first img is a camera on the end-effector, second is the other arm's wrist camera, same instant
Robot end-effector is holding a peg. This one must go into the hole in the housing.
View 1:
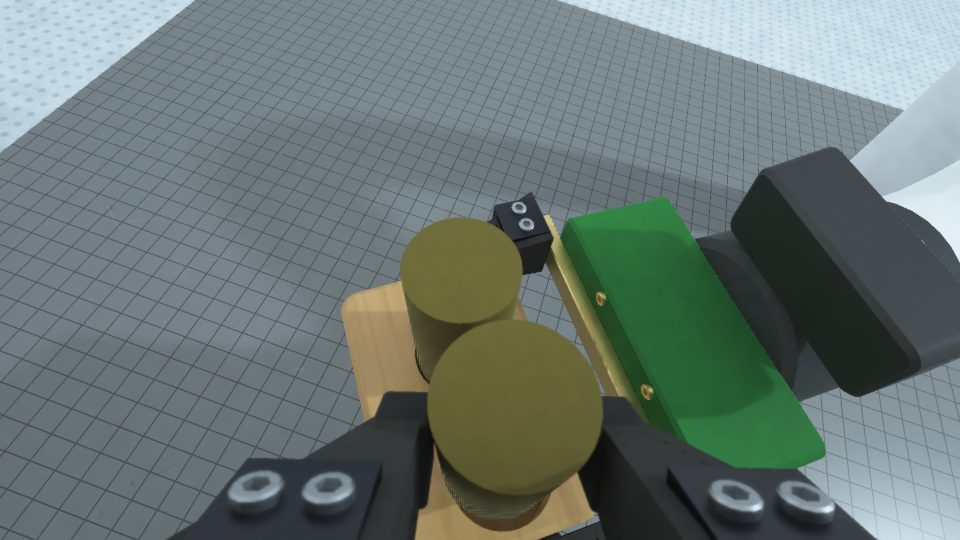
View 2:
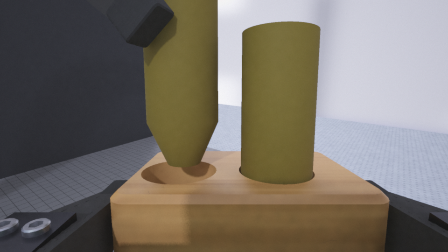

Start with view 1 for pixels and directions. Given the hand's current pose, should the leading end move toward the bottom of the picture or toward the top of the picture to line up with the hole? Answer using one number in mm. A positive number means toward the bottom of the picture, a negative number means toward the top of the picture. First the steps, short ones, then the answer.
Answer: Leading end at (492, 468), hole at (501, 473)
Gap along the axis ≈ 2.7 mm
Pushed straight in, it lands at (492, 470)
Its miss has a component of 2.9 px toward the top of the picture
Scale that way ≈ 3.77 px/mm
Offset = 2.9 / 3.77 = 0.8 mm
Answer: 0.8

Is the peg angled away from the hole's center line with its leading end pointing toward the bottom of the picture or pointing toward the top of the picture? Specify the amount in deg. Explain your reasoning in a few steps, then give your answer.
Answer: Leading end at (492, 468)
50 mm back along its center line: (506, 427)
If it were straight, that would be at (507, 427)
The difference has a component of 0.7 px toward the bottom of the picture
At about 5.3 px/mm, that's 0.7 / 5.3 = 0.1 mm
Its rear end leans asin(0.1 / 50) = 0° that way
Answer: 0 degrees

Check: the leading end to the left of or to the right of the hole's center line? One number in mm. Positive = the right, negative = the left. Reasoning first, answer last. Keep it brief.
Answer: Leading end at (492, 468), hole at (501, 473)
Gap along the axis ≈ 2.7 mm
Pushed straight in, it lands at (492, 470)
Its miss has a component of 8.9 px to the left
Scale that way ≈ 3.53 px/mm
Offset = 8.9 / 3.53 = 2.5 mm
Answer: -2.5

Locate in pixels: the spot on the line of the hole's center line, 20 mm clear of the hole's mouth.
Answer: (506, 461)

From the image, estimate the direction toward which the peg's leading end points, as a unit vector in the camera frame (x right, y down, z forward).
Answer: [-0.03, 0.50, 0.87]

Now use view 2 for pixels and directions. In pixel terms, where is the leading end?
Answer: (184, 162)

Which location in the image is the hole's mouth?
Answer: (179, 170)

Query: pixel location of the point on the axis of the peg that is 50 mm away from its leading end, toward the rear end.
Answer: (181, 34)

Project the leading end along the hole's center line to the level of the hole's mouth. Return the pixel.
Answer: (184, 168)
